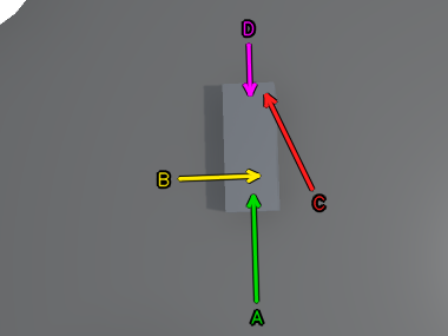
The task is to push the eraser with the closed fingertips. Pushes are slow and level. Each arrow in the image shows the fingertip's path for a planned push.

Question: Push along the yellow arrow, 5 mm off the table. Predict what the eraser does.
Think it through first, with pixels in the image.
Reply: The push goes from (179, 178) to (257, 175).
In the image, it goes mostly right.
The center of mass is at (251, 148).
The push's line passes below the center of mass.
Pushing right, below the center of mass, turns it counterclockwise.
Answer: It slides, and turns counterclockwise by about 35° (seen from above).
